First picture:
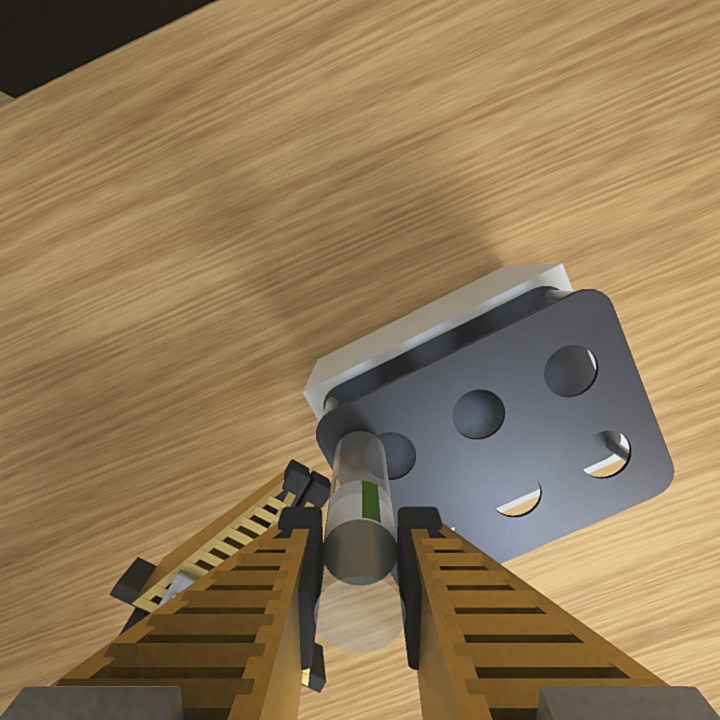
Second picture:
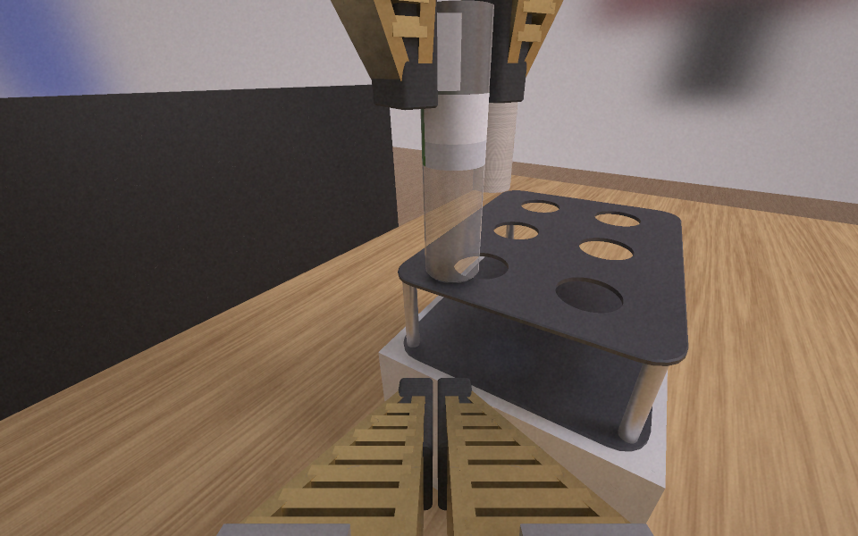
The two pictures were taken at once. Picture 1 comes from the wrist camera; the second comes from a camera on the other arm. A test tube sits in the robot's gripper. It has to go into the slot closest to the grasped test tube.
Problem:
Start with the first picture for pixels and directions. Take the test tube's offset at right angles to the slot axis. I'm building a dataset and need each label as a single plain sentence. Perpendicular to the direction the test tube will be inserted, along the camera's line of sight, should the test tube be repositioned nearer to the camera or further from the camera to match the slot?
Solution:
It should be repositioned further from the camera.

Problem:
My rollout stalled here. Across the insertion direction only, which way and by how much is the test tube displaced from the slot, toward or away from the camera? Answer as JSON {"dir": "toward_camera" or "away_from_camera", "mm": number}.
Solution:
{"dir": "toward_camera", "mm": 2.6}

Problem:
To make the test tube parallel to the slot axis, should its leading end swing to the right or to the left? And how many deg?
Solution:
0.3° left

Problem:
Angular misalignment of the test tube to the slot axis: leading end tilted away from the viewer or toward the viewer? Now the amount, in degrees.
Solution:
0.9° toward
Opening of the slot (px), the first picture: x=390, y=456
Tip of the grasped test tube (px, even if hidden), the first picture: x=359, y=453
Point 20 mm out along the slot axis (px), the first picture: x=395, y=483
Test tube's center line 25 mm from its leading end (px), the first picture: x=359, y=489
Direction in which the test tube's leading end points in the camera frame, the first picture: [0.00, -0.22, 0.98]
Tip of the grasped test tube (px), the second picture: x=452, y=270
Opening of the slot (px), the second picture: x=480, y=265
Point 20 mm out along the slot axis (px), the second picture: x=483, y=210
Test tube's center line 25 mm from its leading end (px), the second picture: x=453, y=198
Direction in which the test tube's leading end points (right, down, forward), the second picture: [0.01, 0.87, 0.49]
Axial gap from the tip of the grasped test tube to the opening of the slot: 0.6 mm
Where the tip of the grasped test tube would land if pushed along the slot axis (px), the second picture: x=452, y=271
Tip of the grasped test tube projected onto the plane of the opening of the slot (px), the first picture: x=359, y=452

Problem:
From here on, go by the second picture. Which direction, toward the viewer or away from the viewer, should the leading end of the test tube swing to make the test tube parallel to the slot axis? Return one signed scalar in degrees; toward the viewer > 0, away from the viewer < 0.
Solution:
0.8

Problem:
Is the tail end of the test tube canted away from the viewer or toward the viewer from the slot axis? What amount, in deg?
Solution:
0.8° toward
